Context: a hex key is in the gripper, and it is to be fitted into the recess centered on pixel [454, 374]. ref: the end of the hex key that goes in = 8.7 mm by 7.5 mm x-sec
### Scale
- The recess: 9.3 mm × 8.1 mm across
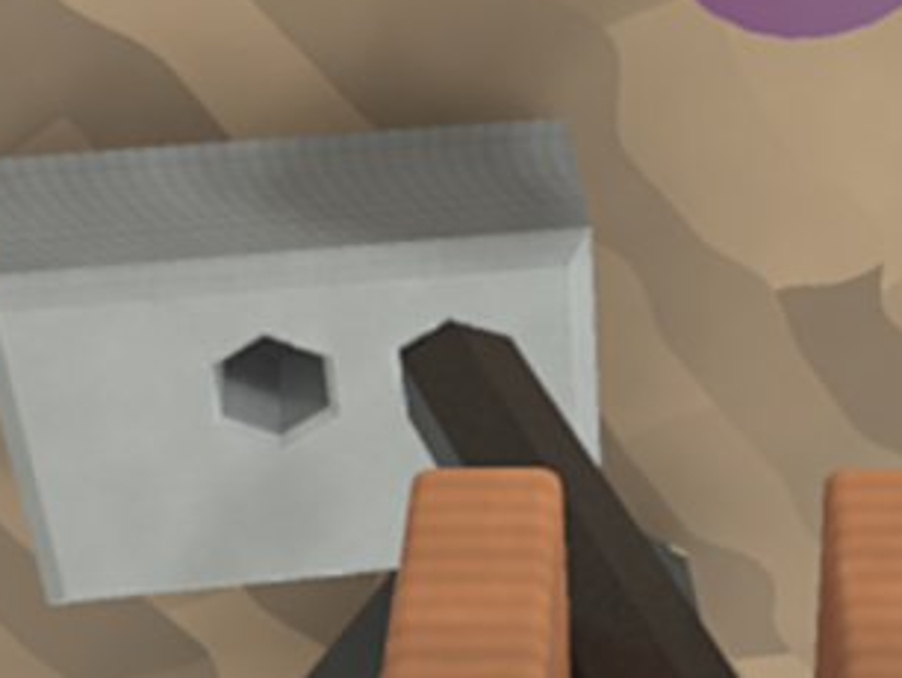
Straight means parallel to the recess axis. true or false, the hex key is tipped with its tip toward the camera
false

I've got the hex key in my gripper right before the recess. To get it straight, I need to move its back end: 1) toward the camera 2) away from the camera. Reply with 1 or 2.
2

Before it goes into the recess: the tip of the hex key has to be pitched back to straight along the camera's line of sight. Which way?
Toward the lens

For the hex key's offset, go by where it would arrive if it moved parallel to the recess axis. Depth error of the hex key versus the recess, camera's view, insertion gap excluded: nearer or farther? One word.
nearer

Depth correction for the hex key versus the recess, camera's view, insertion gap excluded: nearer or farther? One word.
farther

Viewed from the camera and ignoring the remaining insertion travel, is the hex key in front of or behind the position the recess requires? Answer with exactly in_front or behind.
in_front

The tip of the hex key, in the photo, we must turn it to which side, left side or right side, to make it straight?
right

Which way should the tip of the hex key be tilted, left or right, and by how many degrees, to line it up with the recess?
Right, 14 degrees

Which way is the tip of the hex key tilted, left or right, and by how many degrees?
Left, 14 degrees
